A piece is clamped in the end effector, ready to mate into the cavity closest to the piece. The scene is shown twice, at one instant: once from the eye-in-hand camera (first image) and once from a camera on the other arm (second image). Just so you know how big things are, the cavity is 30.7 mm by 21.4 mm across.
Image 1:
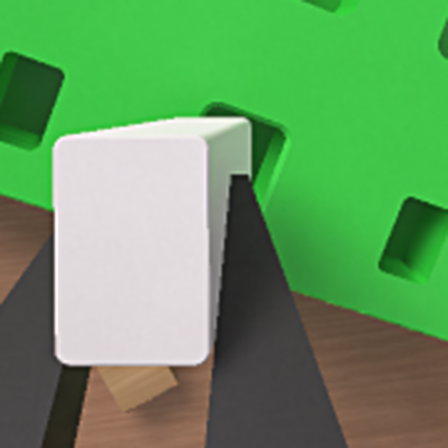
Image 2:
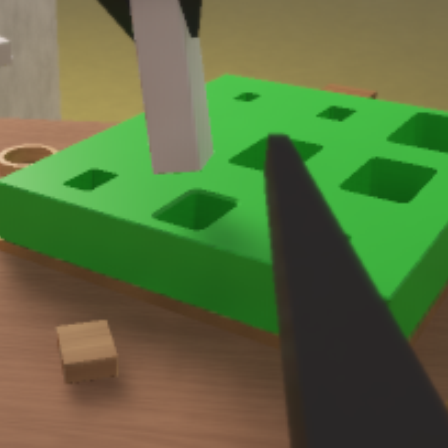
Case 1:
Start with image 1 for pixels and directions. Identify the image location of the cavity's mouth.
(228, 175)
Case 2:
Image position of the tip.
(209, 180)
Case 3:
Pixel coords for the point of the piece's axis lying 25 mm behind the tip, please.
(195, 192)
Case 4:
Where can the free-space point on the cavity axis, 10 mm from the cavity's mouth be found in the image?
(231, 183)
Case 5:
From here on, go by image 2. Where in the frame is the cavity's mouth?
(196, 208)
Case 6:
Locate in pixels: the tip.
(184, 163)
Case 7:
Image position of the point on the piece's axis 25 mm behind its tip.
(175, 100)
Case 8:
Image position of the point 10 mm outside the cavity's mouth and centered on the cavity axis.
(196, 184)
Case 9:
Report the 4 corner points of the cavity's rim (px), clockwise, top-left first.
(151, 216), (194, 188), (240, 200), (199, 230)
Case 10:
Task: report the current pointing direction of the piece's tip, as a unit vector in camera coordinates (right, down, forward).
[0.13, 0.98, 0.14]
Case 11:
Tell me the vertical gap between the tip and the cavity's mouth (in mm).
17 mm
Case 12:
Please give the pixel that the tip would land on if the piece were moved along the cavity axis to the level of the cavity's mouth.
(184, 204)
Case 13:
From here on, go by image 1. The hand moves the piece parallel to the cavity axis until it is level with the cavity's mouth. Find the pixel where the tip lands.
(206, 165)
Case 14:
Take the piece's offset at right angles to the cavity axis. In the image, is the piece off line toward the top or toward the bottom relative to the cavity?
Toward the top
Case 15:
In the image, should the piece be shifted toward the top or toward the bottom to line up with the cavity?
Toward the bottom
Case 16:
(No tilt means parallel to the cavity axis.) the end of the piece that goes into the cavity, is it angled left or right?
right
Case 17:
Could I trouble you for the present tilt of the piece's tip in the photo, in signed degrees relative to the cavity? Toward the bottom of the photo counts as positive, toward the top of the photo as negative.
+7°
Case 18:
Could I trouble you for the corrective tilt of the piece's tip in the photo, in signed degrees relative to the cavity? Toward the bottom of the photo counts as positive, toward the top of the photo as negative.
-7°
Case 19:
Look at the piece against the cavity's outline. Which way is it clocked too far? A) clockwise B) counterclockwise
B
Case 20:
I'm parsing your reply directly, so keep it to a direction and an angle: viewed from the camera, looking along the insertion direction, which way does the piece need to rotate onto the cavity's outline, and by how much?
clockwise 21°
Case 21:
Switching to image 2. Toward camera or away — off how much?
4 mm away from the camera.
